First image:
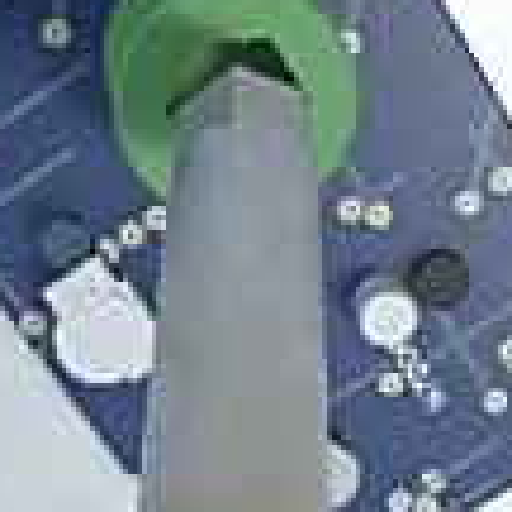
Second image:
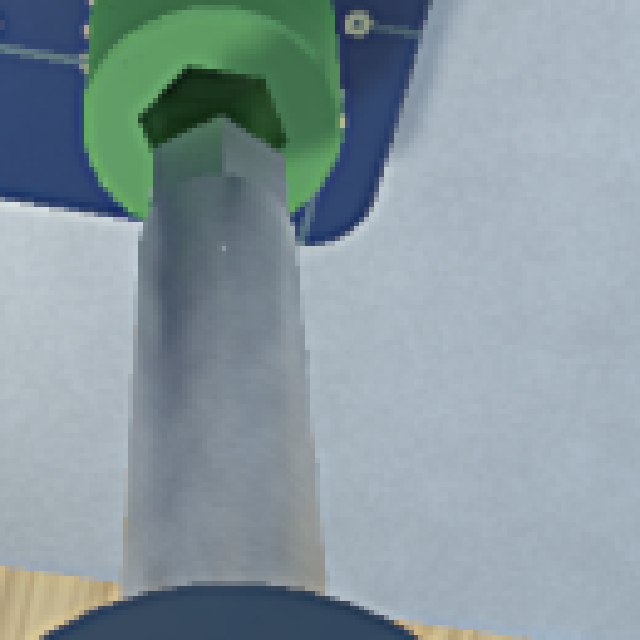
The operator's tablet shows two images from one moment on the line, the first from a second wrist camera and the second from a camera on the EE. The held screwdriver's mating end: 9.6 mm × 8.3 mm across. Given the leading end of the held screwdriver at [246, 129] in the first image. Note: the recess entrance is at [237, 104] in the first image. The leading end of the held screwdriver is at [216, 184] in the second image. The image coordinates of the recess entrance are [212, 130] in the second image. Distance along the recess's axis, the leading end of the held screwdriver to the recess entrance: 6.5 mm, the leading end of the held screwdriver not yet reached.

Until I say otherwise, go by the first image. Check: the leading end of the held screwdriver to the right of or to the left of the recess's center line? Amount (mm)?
0 mm

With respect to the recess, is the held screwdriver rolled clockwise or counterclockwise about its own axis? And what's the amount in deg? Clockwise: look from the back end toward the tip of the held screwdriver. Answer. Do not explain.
Clockwise, 23°

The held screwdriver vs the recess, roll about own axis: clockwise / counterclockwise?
Clockwise

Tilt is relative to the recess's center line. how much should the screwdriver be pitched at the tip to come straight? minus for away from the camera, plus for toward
-4°

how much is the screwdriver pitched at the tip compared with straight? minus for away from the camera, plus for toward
+4°

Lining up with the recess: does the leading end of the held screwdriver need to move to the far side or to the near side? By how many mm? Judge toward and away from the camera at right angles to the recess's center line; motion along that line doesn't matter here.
0 mm
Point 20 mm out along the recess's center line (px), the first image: [272, 196]
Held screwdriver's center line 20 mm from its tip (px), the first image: [241, 267]
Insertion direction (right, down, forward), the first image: [-0.13, -0.48, 0.87]
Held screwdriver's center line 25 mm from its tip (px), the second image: [219, 363]
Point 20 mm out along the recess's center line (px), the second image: [214, 307]
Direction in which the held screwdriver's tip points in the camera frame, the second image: [0.00, -0.58, 0.82]
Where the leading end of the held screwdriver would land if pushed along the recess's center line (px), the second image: [215, 130]
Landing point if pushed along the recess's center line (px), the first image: [235, 102]

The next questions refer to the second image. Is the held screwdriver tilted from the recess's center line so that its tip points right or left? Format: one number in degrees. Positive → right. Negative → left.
0
